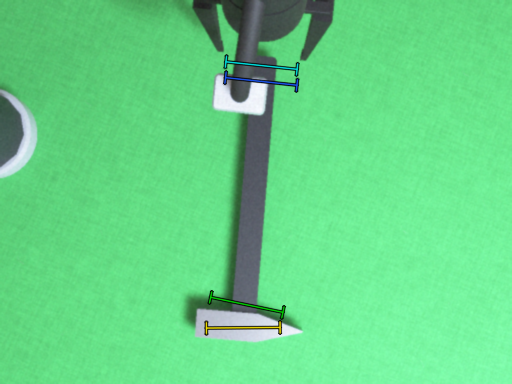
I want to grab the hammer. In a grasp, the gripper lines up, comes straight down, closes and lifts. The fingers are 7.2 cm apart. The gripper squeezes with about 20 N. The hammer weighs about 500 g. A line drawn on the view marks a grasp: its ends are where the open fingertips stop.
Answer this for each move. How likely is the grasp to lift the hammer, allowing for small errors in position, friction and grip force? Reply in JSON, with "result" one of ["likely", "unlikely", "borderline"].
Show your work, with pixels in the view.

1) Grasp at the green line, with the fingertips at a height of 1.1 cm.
Open fingertips: [210, 297] and [282, 312]
Way in: clear.
The fingers overlap it by 0.9 cm from their tips.
Width at the pads: 2.4 cm
Once gripped, the pads press on it about 5° from head-on.
Weight: about 500 g
Center of mass: [241, 304], 0.2 cm horizontally from the middle of where it's gripped
The pads can hold that.
Answer: {"result": "likely"}
